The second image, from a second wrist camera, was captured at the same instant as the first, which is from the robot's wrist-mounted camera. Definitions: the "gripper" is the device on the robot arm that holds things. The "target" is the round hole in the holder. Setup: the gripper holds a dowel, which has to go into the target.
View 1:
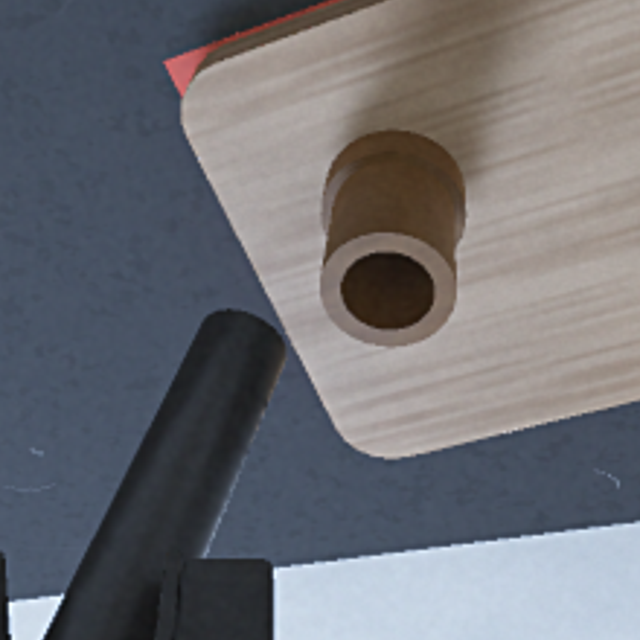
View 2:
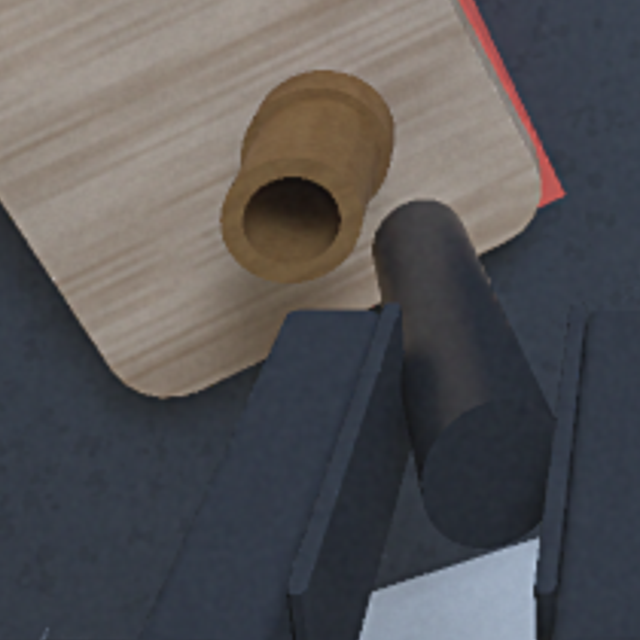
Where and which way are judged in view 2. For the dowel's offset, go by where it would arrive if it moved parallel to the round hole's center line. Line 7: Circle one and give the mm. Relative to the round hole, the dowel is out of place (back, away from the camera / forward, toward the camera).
Forward, toward the camera, 7.5 mm
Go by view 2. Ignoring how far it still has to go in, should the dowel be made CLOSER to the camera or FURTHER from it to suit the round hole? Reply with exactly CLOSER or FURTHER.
FURTHER
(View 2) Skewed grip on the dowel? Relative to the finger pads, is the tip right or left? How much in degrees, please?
Left, 18 degrees
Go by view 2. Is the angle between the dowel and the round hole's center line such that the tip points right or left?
Left
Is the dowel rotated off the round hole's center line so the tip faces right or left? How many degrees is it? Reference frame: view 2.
Left, 7 degrees
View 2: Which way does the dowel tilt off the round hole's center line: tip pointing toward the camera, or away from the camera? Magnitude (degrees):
Away, 13 degrees
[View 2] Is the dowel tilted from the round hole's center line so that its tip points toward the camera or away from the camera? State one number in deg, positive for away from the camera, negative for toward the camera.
13
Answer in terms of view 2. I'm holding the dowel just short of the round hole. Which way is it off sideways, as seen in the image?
Right.
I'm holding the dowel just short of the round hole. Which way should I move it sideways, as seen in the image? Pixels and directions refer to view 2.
Left.
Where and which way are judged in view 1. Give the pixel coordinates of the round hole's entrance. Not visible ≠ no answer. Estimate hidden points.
(387, 291)
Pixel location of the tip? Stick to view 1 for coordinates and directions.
(243, 342)
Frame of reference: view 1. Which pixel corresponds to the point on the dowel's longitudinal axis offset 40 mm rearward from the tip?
(134, 579)
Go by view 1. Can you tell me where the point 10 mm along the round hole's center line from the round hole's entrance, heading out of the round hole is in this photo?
(384, 329)
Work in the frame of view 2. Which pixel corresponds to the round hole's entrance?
(291, 220)
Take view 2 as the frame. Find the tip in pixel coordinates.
(419, 245)
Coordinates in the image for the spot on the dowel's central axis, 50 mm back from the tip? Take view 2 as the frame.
(467, 389)
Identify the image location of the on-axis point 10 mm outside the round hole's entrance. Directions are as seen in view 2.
(279, 253)
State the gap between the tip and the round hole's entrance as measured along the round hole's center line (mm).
13.7 mm
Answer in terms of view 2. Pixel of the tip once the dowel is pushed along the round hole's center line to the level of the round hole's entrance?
(426, 201)
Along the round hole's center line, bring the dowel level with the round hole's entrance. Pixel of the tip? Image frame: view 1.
(256, 290)
